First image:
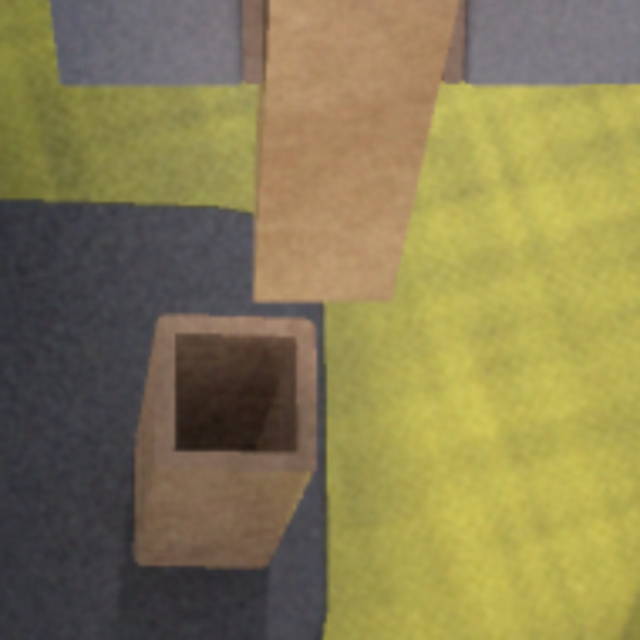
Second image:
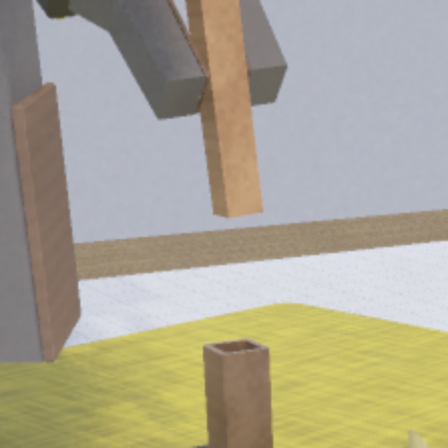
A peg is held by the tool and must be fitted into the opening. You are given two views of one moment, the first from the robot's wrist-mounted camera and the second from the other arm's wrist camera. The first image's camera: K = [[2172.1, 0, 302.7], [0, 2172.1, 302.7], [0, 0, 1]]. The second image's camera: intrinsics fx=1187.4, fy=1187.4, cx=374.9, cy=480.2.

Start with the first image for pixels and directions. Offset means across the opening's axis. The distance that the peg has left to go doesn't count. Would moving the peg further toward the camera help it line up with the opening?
Yes
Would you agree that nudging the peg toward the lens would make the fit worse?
No
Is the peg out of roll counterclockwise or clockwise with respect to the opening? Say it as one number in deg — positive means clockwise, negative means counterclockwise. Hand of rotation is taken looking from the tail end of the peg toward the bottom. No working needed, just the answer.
0
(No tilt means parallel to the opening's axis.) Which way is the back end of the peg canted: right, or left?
It's canted left.
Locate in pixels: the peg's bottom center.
(322, 237)
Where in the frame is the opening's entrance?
(236, 392)
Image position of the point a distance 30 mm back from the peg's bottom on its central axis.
(347, 34)
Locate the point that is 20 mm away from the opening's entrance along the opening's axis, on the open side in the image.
(261, 312)
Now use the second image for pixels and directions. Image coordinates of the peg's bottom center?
(238, 213)
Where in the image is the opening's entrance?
(235, 346)
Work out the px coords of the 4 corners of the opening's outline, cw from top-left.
(209, 344), (245, 340), (262, 347), (225, 353)
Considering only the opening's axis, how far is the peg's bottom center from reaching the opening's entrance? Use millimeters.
33 mm
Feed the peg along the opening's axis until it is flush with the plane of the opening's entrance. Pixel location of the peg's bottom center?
(244, 344)
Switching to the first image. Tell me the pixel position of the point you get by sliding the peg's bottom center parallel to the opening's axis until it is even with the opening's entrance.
(270, 380)
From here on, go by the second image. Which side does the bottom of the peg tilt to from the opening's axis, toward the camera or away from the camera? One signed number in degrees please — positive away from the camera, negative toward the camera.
1
